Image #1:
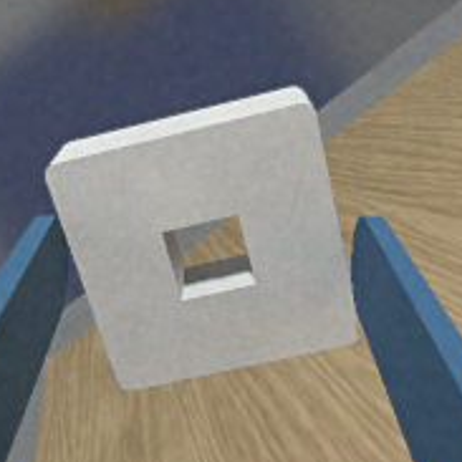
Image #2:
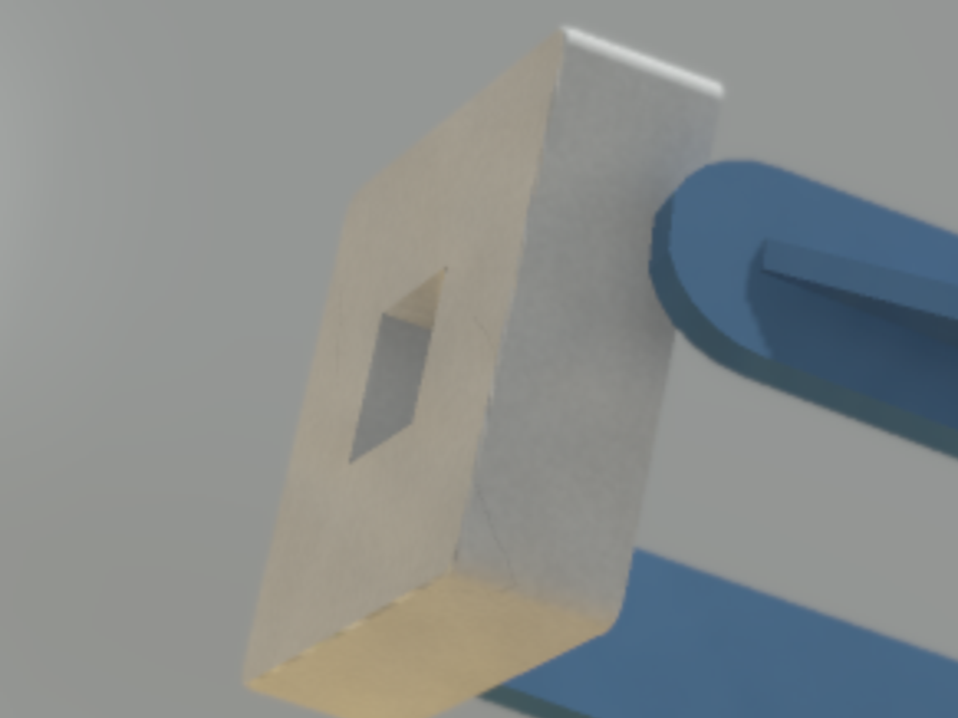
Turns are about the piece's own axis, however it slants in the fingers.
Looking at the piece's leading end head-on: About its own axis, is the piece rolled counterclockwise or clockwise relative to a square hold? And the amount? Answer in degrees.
14° clockwise
